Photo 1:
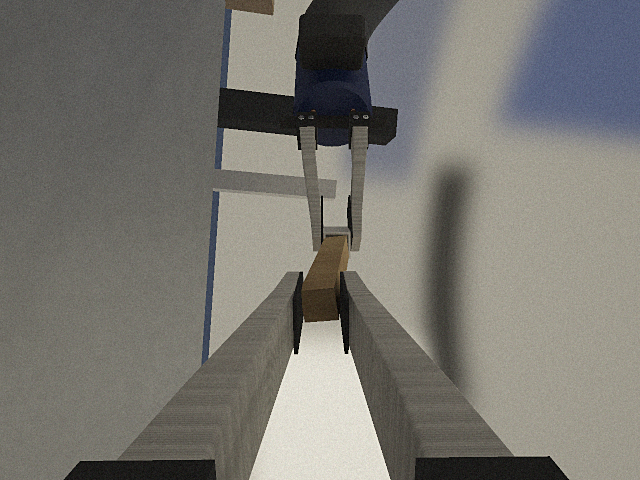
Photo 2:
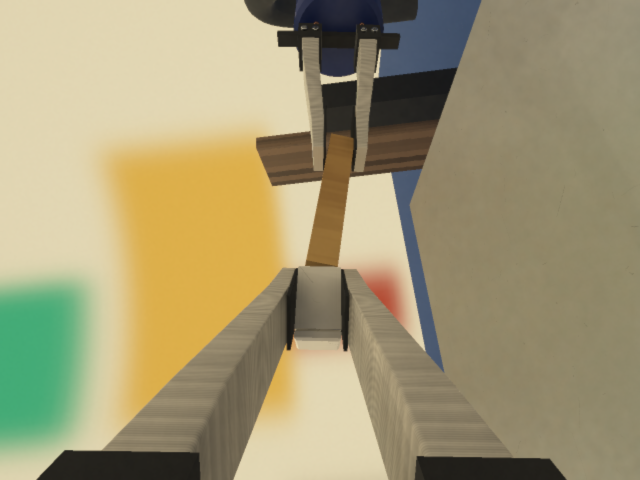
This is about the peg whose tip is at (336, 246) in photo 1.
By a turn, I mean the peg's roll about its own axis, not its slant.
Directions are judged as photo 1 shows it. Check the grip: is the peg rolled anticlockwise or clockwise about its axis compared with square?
anticlockwise
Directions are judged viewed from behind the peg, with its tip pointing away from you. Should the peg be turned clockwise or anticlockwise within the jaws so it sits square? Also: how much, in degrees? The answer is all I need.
8° clockwise
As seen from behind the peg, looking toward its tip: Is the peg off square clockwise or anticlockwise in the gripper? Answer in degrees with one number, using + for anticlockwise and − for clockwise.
8
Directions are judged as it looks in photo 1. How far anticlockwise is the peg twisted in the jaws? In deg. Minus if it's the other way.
8
